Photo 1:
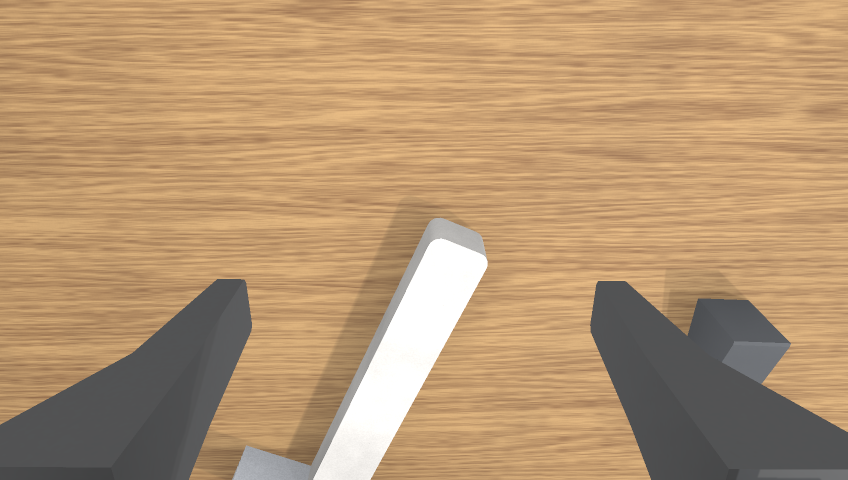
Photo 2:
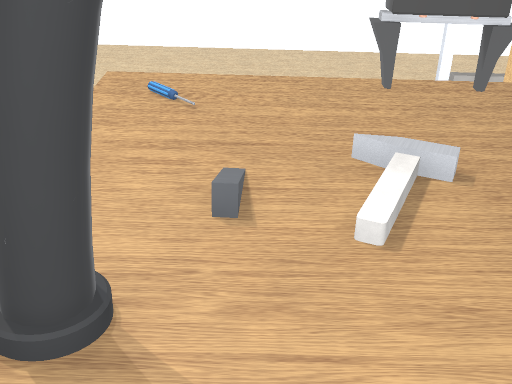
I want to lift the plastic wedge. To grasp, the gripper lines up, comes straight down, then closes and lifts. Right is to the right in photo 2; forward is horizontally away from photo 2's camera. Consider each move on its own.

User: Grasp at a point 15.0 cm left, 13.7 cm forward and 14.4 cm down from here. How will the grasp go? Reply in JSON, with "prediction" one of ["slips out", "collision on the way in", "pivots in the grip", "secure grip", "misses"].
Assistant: {"prediction": "secure grip"}

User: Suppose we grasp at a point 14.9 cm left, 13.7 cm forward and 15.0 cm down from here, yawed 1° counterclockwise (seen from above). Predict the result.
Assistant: It's held firmly, and lifts cleanly.

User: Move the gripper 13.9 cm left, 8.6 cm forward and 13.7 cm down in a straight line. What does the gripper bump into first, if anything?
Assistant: Nothing

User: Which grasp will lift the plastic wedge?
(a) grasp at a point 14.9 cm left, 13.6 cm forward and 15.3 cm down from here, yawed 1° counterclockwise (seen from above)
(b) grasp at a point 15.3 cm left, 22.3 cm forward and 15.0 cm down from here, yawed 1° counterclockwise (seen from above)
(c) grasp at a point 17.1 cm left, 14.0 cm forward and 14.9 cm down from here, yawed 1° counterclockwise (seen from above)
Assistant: (a)

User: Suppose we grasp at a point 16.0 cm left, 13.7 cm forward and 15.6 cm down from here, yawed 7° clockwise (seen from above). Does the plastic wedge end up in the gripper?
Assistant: Yes

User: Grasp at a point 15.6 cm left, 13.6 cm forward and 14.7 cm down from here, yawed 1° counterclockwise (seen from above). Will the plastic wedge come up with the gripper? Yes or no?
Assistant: Yes

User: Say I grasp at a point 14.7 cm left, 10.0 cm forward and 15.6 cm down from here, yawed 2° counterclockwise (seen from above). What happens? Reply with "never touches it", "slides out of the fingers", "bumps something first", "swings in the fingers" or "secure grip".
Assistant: secure grip
